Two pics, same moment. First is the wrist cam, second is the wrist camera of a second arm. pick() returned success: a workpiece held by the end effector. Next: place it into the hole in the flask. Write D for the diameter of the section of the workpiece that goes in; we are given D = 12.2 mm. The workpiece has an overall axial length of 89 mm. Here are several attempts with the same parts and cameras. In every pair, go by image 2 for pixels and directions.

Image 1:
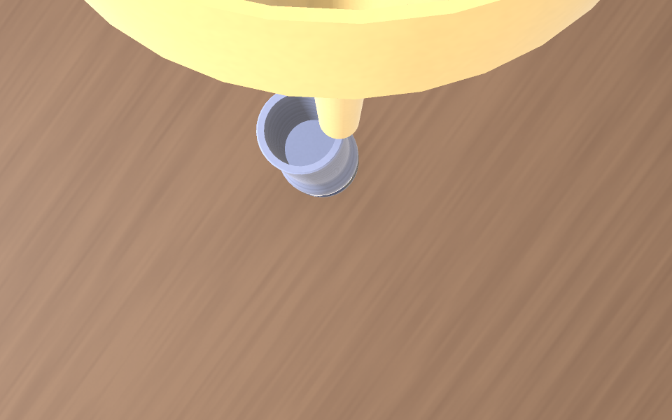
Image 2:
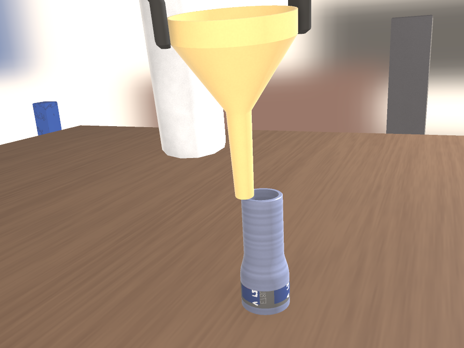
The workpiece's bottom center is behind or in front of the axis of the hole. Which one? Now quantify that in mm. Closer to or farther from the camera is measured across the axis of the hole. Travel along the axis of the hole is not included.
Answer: 4.3 mm in front
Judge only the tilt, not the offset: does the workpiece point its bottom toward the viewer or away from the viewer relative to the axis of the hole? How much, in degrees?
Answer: 9° away

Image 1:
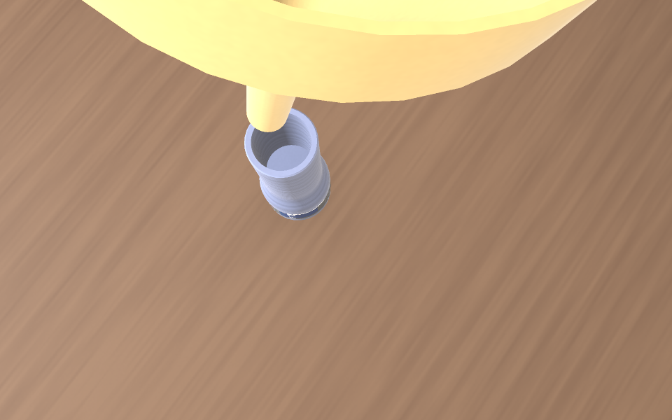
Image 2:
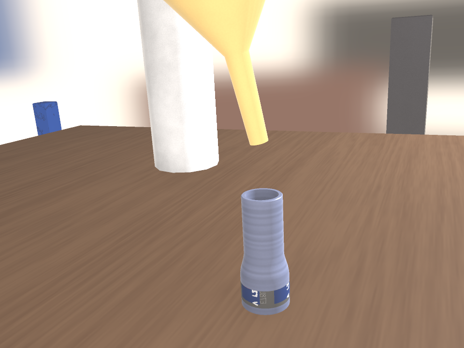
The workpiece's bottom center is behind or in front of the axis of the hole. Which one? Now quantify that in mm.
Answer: 1.8 mm behind
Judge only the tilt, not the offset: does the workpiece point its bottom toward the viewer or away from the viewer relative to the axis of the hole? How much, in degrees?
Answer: 2° away

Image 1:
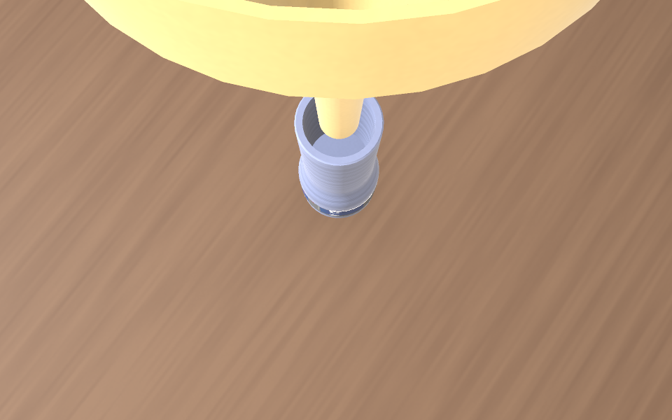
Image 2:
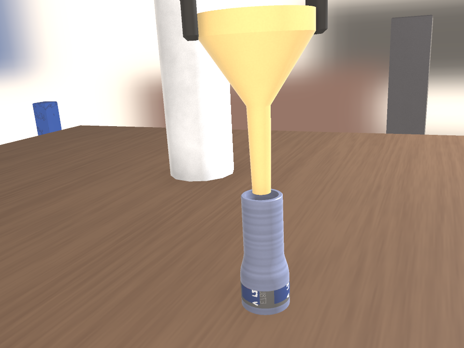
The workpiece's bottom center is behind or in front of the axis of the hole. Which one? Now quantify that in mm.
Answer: 0.0 mm
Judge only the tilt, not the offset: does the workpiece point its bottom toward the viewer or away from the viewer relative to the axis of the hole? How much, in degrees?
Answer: 0°

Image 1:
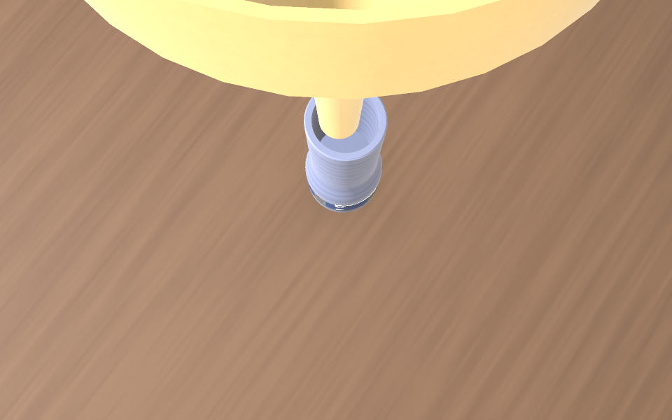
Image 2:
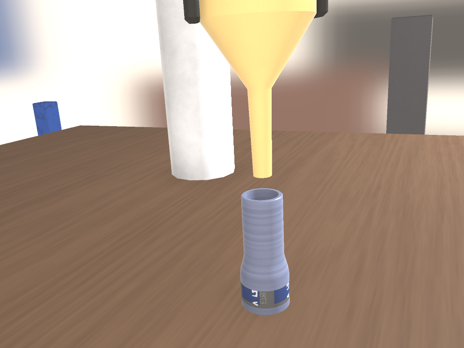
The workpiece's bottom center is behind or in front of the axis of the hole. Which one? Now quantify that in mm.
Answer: 3.8 mm behind
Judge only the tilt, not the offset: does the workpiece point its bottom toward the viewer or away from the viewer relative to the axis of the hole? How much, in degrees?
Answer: 0°

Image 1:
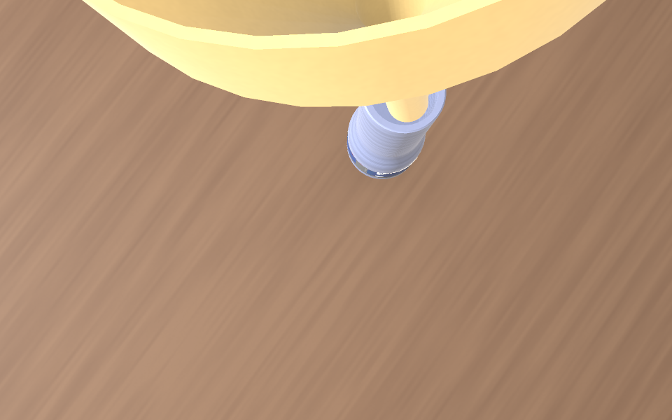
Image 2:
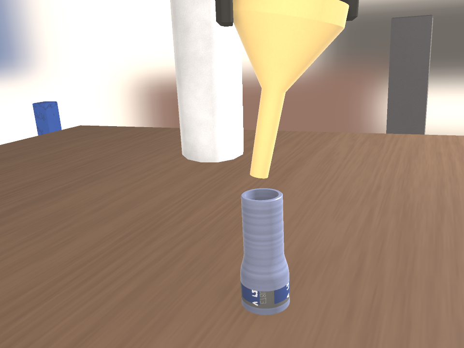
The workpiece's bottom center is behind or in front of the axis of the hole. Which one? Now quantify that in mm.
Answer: 5.6 mm behind

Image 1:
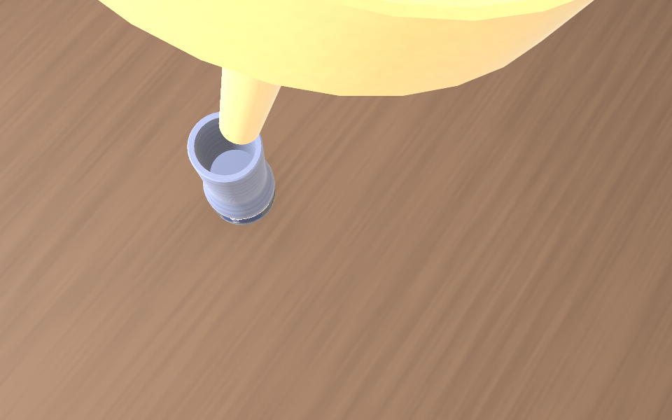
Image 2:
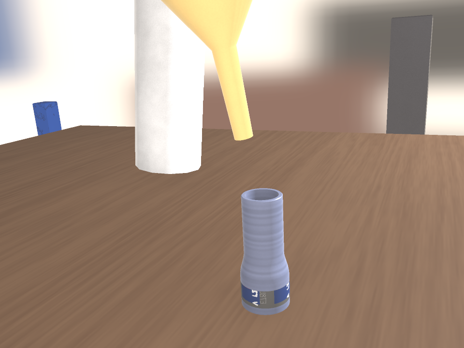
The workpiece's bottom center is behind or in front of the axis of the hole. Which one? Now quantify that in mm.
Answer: 2.7 mm behind
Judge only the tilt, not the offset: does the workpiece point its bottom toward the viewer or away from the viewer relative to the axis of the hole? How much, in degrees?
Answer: 4° away
